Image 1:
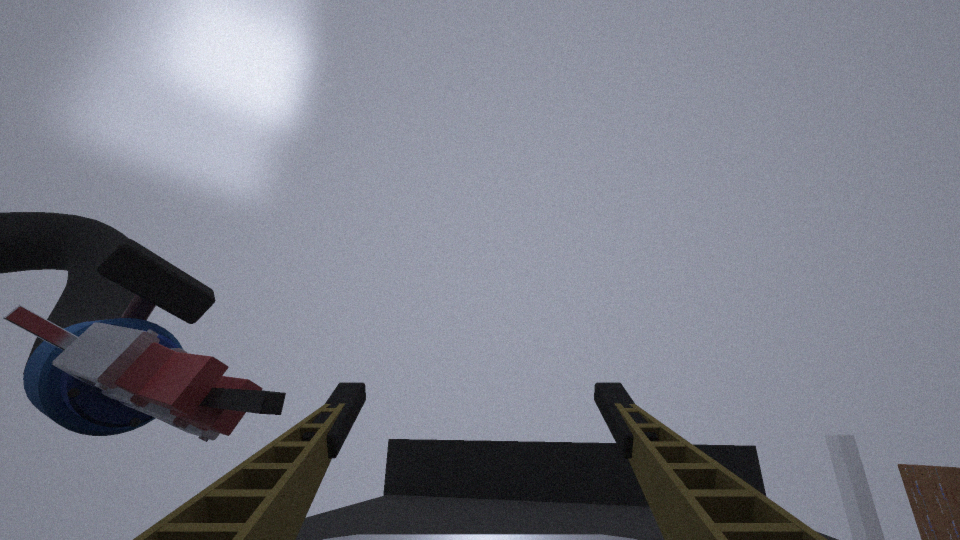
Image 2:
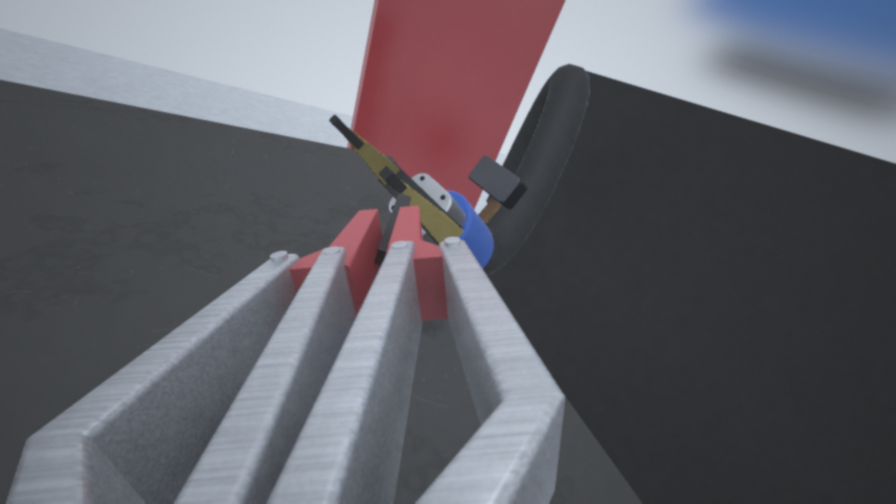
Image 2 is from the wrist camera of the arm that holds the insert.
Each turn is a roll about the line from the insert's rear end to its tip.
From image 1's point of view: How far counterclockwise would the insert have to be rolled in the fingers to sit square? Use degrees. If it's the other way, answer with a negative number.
-24
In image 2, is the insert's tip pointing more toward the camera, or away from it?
Away
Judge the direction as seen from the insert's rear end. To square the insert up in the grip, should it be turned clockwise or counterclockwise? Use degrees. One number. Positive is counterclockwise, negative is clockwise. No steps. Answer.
24
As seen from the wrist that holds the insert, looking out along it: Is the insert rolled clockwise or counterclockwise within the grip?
Clockwise
